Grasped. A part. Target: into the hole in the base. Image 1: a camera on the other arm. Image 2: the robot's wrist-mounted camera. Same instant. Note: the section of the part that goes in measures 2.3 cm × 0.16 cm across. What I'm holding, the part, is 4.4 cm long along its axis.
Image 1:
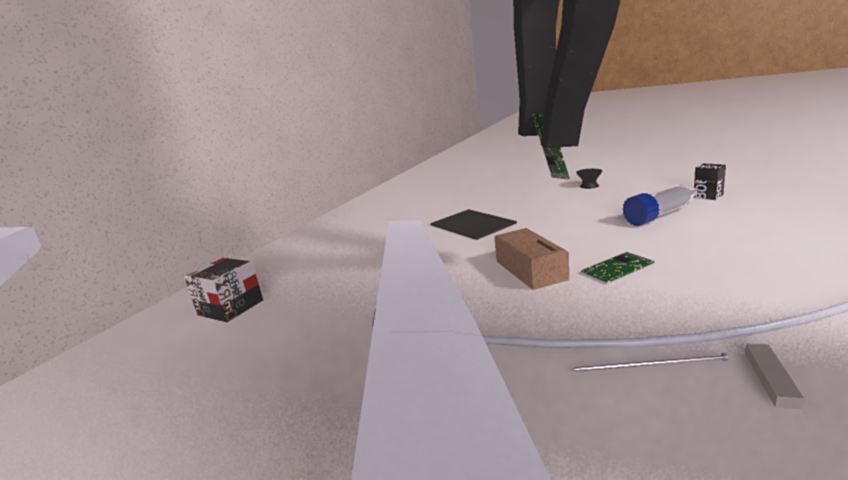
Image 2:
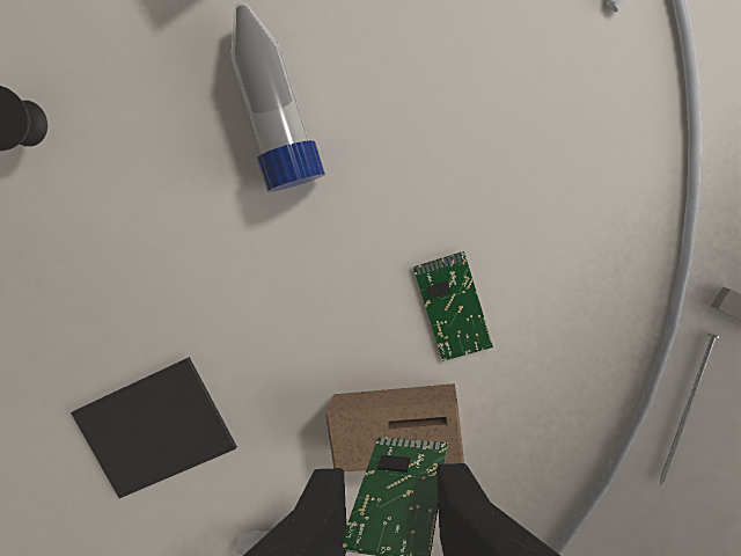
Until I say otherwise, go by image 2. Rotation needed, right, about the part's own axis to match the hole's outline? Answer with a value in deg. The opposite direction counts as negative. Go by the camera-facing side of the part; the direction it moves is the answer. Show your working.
Across its tip, its midline runs from [378, 438] to [447, 444]
Matched to the hole, that would run from [378, 440] to [447, 441]
So it's rolled about 4° right
=> -4
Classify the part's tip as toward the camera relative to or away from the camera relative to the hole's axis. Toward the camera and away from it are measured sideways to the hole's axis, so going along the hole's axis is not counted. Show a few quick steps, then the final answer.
Image 2: tip at [412, 441], hole at [416, 423]
Image 1: tip at [560, 178], hole at [544, 244]
Let g be the gap along the axis, d the offset away from image 2's camera, and s the offset to the right in image 2
s ≈ -1.3 mm
In image 2 it looks 5.7 mm out along the axis: 0.42 g + 0.91 d + 0.01 s = 5.7
In image 1 it looks 43.0 mm out along the axis: 0.93 g - 0.13 d - 0.36 s = 43.0
Solving: g = 43.8 mm, d = -13.9 mm
=> toward
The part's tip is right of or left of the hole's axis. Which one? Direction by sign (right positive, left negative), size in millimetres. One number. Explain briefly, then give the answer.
Tip at [412, 441], hole at [416, 423]
Gap along the axis ≈ 43.9 mm
Pushed straight in, it lands at [414, 391]
Its miss has a component of 3.3 px left
Scale that way ≈ 2.43 px/mm
Offset = 3.3 / 2.43 = 1.4 mm
=> -1.4
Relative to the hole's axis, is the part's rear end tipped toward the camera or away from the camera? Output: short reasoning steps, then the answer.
If it were straight, the part would be seen about 27° from end-on
It's seen about 40° from end-on
Its rear end leans 40 - 27 = 13° away from the camera, so its tip points toward the camera
=> away
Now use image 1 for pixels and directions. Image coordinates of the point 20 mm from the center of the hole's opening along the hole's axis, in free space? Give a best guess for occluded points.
[542, 216]
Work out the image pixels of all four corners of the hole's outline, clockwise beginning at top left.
[533, 239], [537, 238], [556, 249], [551, 250]
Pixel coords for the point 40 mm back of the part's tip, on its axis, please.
[542, 119]
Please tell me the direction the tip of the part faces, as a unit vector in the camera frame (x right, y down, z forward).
[0.36, 0.90, 0.23]
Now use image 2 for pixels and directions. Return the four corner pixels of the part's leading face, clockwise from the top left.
[378, 436], [447, 442], [447, 446], [378, 440]
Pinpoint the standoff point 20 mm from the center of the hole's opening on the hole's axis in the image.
[416, 446]
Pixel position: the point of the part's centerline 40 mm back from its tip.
[387, 541]
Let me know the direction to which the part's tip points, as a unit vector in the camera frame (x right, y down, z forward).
[0.24, -0.36, 0.90]
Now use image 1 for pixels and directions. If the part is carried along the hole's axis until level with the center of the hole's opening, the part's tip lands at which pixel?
[563, 240]
